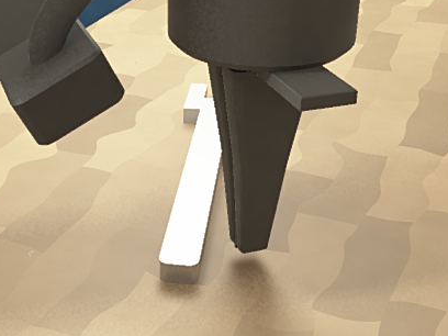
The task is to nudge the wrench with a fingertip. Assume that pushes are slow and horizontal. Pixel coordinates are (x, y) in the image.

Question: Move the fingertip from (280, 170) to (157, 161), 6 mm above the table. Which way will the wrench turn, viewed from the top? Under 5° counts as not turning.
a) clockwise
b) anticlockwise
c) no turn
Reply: a
